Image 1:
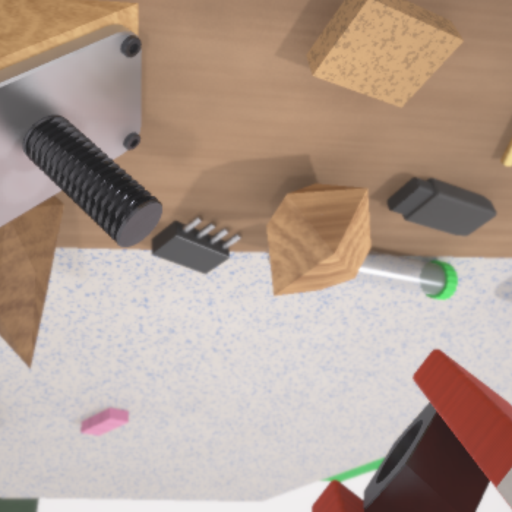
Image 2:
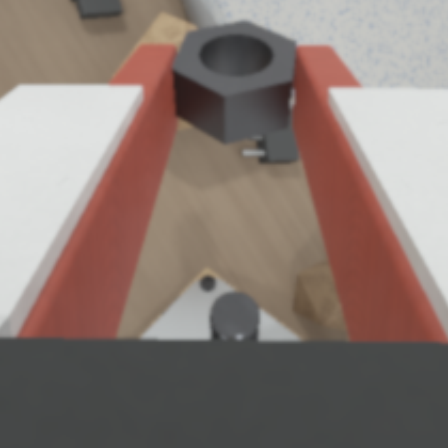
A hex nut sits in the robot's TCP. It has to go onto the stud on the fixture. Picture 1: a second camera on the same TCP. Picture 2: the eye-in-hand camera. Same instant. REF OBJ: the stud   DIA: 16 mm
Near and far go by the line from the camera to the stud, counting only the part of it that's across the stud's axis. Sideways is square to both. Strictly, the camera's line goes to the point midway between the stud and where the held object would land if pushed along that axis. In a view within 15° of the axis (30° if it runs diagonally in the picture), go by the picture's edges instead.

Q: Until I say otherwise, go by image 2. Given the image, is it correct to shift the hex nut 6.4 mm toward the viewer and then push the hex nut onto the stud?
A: Yes. It's already straight, so go ahead.

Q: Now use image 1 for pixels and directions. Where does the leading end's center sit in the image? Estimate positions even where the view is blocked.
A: (399, 450)

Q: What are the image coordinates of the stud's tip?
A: (141, 225)

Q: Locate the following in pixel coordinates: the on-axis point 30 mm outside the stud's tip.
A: (224, 302)

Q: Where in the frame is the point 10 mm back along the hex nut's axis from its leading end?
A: (440, 488)

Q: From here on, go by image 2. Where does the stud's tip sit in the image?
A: (234, 313)

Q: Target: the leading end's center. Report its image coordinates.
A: (235, 102)

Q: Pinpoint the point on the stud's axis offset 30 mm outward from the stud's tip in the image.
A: (235, 253)

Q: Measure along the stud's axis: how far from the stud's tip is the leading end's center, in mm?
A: 78.5 mm

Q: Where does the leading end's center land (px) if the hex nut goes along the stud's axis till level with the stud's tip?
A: (233, 293)

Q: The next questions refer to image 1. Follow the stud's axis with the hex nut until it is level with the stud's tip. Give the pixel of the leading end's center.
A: (153, 226)
